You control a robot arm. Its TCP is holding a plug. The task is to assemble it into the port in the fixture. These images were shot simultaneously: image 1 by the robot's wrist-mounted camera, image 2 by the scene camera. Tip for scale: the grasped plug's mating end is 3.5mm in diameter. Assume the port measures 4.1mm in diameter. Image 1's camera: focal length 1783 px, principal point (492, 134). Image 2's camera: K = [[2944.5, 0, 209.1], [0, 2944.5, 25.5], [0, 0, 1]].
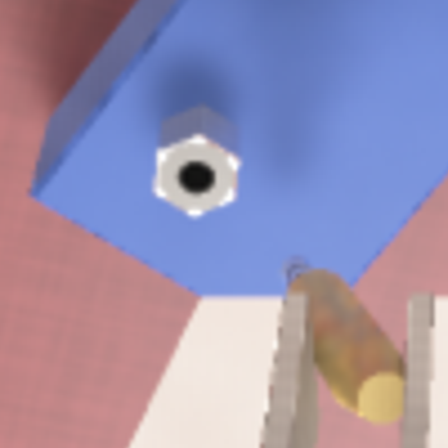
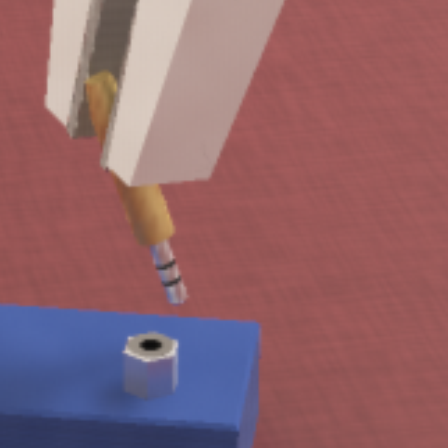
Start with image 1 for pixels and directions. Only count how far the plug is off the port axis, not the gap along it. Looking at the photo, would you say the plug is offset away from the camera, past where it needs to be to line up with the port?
Yes
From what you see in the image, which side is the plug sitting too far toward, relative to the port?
The right
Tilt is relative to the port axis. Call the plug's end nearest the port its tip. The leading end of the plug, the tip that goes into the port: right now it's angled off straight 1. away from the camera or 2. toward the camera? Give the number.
1
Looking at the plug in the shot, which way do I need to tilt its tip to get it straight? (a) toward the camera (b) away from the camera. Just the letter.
a
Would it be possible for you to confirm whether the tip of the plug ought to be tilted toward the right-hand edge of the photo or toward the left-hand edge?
It ought to be tilted toward the right-hand edge.
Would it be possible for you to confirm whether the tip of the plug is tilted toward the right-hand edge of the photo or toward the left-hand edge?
It is tilted toward the left-hand edge.
